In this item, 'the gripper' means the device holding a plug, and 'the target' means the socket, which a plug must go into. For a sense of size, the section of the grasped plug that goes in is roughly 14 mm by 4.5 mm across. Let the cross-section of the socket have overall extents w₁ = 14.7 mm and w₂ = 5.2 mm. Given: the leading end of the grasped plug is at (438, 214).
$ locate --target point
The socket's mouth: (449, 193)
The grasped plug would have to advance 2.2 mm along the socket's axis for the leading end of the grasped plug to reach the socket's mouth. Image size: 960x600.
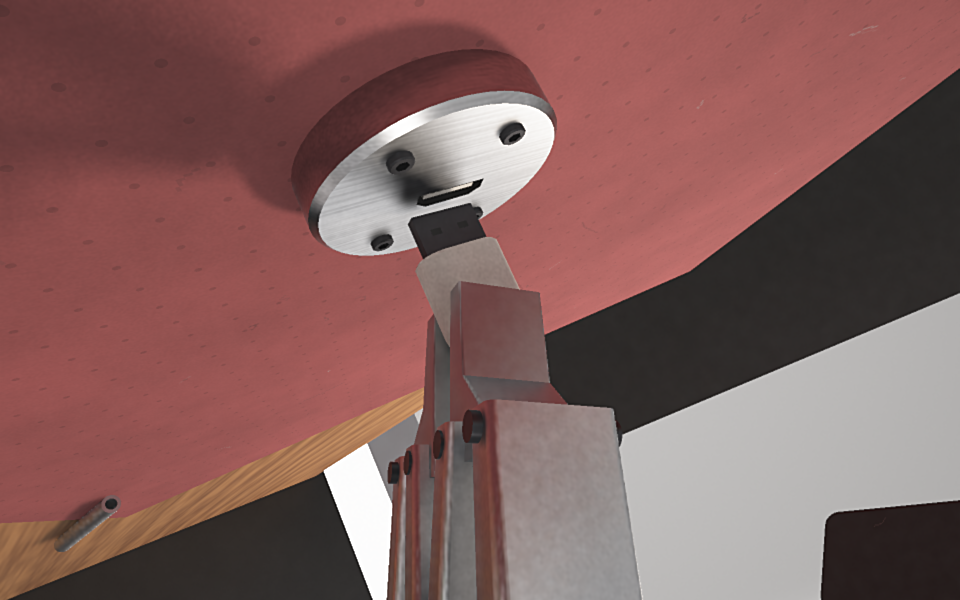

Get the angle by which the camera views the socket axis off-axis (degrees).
66 degrees

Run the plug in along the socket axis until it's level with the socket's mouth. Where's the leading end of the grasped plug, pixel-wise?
(433, 205)

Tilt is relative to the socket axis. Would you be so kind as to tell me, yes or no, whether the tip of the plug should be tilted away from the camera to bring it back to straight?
Yes

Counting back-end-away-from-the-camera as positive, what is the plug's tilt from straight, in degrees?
4 degrees

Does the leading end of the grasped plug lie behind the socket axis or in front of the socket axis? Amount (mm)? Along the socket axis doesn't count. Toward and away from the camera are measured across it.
behind, 1.7 mm

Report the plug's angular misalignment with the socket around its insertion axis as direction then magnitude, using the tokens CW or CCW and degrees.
CW 6

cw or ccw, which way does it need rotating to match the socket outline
ccw

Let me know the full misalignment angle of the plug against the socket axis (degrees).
4 degrees
